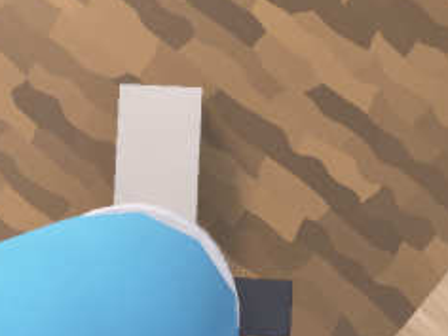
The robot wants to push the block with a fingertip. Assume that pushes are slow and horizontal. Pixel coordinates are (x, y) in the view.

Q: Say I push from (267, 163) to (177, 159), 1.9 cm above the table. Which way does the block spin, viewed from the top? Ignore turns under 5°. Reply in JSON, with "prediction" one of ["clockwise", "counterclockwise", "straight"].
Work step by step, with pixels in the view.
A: In the view, it goes mostly left.
The center of mass is at (159, 157).
The push's line passes through the center of mass.
Pushing left, through the center of mass, slides it with almost no turn.
Answer: {"prediction": "straight"}
